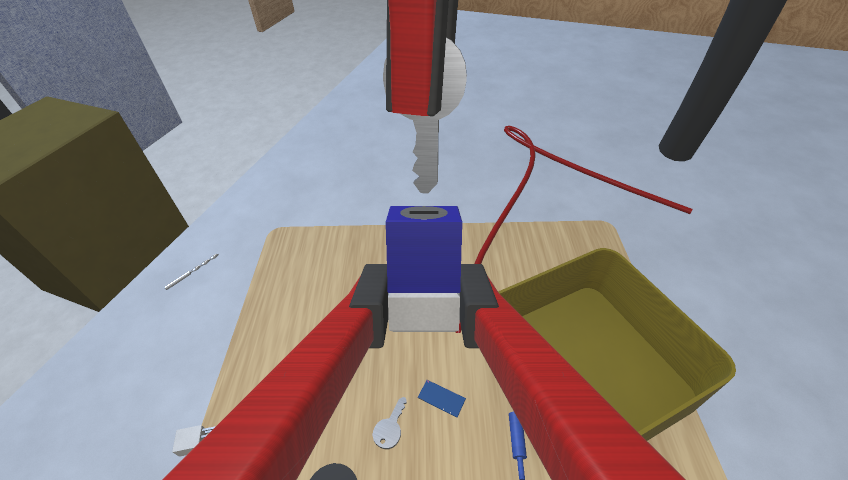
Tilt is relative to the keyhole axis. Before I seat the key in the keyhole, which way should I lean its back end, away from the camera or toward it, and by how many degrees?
Away from the camera, by 6 degrees.

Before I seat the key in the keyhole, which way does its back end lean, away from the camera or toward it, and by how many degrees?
Toward the camera, by 6 degrees.

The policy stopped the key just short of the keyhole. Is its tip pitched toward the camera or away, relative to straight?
Its tip is pitched away from the camera.

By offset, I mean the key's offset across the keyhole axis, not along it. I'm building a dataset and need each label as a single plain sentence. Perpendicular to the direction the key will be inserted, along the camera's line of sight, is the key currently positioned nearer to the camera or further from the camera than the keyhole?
It is positioned further from the camera.

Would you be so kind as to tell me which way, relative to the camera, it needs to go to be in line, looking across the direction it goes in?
Toward the camera

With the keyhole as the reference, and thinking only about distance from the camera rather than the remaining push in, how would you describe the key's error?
Further from the camera than the target

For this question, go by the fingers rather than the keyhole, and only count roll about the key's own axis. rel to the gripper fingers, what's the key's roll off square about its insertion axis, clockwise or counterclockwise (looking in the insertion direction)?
counterclockwise

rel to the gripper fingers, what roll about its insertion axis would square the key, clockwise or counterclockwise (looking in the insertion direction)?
clockwise
